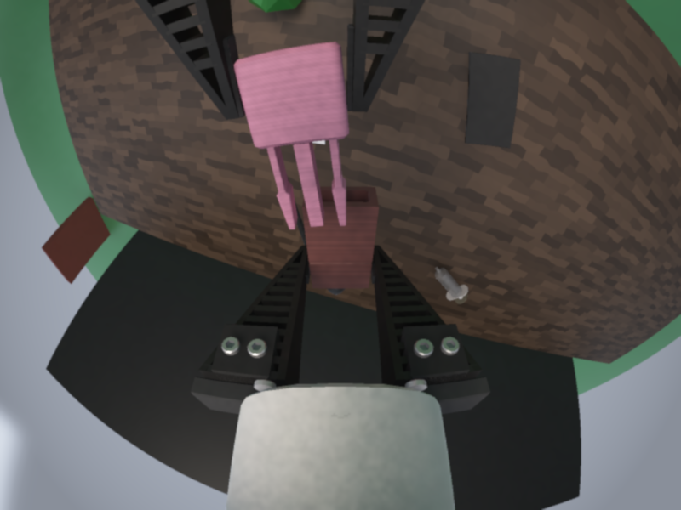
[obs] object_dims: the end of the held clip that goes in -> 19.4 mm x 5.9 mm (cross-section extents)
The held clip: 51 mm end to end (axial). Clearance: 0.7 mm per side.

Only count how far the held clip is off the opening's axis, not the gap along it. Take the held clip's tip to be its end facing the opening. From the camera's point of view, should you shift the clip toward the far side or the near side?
The far side

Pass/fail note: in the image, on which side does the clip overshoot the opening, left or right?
Left

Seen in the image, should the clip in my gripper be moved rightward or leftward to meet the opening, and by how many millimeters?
Rightward, 7.7 mm

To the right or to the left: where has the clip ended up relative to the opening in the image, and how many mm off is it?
To the left, 7.7 mm

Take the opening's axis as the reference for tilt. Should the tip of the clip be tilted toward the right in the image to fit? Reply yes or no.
no

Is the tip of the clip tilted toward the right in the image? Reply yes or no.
yes

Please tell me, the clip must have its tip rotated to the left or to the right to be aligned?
To the left.
